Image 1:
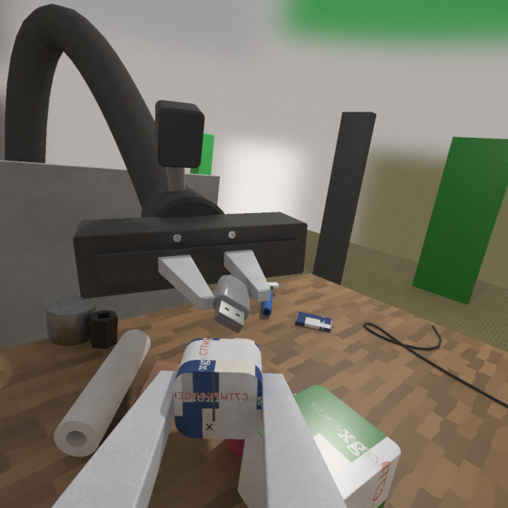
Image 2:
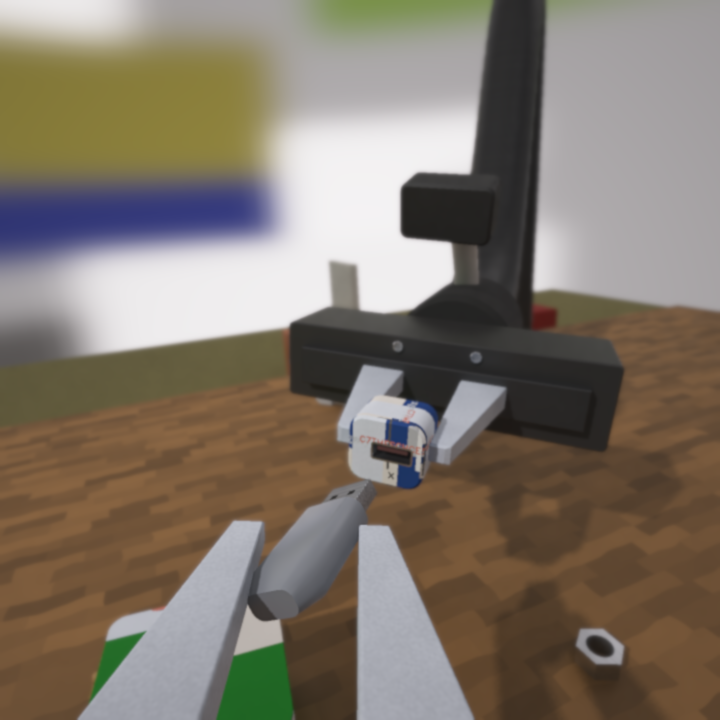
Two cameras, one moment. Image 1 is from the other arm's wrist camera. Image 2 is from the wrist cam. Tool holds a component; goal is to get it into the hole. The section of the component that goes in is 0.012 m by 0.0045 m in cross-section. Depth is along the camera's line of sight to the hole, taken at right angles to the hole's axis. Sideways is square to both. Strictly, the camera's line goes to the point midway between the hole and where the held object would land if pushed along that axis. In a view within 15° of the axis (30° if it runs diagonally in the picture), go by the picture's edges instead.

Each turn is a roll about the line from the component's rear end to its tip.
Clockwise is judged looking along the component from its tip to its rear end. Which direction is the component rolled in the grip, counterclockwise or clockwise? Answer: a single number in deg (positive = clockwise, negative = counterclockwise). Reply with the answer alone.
30
